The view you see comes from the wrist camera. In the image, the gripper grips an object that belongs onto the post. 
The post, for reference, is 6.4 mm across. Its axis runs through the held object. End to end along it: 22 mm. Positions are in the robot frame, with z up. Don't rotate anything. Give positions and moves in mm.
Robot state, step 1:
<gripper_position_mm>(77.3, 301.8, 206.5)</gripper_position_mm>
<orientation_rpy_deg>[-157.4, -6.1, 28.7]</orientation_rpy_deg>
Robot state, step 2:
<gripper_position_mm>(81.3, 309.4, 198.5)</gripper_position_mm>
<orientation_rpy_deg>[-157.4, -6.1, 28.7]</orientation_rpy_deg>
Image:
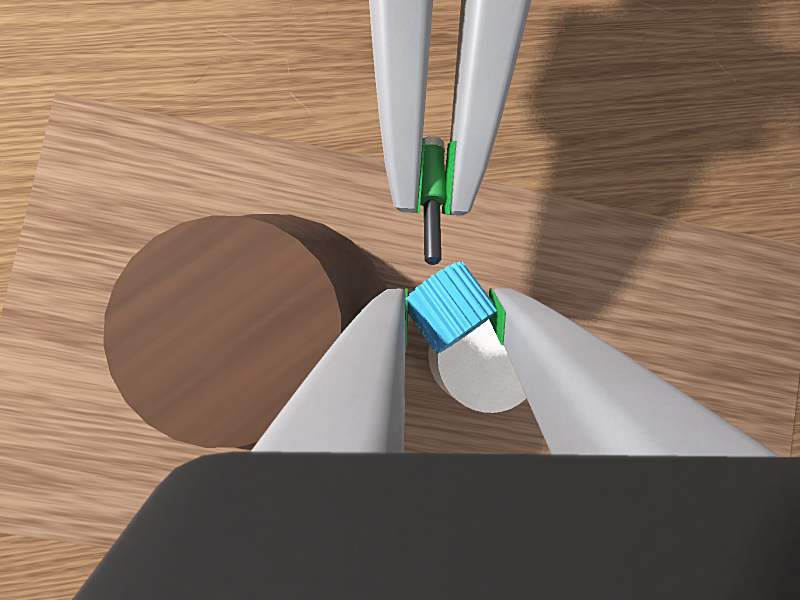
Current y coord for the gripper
309.4
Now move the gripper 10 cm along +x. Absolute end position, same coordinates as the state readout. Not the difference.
(181.3, 309.4, 198.5)
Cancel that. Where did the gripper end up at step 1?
(77.3, 301.8, 206.5)
